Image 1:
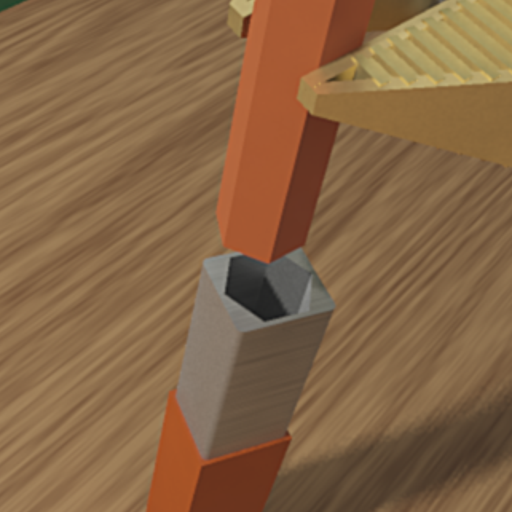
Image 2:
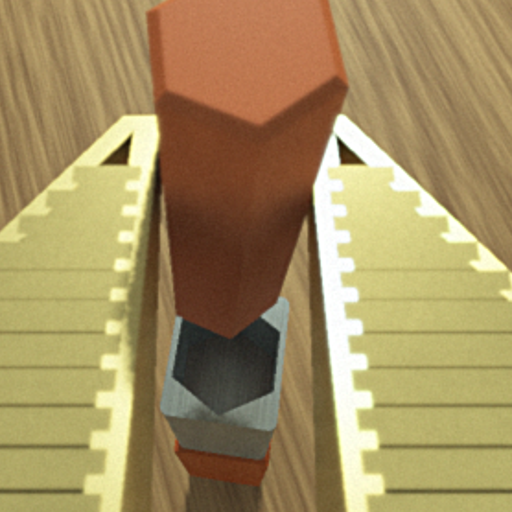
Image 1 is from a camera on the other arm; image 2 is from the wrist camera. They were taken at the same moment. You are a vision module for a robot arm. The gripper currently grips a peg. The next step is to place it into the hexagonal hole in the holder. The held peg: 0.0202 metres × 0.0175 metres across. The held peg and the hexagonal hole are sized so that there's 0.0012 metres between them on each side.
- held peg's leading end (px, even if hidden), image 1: (259, 232)
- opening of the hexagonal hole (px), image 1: (268, 283)
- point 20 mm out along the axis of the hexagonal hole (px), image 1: (285, 225)
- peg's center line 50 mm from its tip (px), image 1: (305, 30)
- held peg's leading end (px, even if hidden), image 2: (223, 282)
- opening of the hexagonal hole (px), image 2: (226, 354)
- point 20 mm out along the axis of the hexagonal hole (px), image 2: (225, 329)
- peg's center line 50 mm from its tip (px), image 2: (234, 160)
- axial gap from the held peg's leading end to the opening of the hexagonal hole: 21 mm
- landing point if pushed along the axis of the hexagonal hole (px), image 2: (224, 314)
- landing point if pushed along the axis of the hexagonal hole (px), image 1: (242, 295)
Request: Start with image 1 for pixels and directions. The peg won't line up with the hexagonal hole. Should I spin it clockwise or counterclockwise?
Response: Spin it 15.5° clockwise.
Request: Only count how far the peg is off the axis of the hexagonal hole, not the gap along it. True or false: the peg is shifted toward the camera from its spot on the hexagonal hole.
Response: True
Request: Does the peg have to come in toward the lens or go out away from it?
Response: out
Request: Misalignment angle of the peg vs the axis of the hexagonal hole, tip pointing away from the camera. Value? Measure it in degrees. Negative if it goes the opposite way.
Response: -1.9
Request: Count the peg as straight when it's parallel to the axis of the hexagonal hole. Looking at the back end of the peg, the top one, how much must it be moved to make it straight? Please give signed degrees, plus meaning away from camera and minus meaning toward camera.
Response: -1.9°
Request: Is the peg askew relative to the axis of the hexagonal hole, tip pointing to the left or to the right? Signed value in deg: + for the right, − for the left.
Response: 1.4
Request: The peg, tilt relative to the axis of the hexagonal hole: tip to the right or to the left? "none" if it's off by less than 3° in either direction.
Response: none
